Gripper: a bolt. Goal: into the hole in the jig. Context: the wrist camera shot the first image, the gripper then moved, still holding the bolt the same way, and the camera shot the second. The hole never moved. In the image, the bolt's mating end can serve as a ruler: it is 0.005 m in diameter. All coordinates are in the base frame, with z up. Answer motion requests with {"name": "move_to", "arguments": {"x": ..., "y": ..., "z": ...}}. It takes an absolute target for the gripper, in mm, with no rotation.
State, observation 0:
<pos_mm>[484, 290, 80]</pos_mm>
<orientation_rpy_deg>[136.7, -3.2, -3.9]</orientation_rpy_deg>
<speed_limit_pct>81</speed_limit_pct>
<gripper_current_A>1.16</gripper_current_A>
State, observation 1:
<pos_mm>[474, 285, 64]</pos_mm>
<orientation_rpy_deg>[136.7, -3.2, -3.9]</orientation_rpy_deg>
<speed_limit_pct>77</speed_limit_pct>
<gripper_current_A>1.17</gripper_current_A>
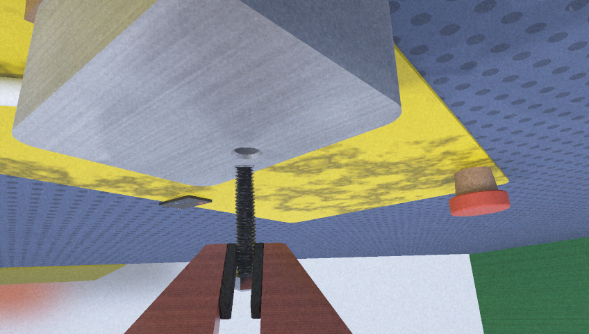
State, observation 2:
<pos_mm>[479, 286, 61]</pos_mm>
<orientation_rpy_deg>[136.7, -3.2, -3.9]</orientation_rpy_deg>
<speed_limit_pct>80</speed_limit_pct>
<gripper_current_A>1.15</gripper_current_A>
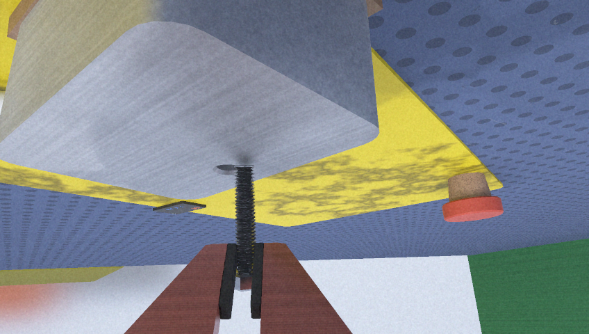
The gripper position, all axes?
[479, 286, 61]

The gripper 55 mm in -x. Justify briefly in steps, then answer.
Now at [479, 286, 61]
Move by [-55, 0, 0]
x: 479 - 55 = 424
y: 286 + 0 = 286
z: 61 + 0 = 61
=> {"name": "move_to", "arguments": {"x": 424, "y": 286, "z": 61}}

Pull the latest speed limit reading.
80%
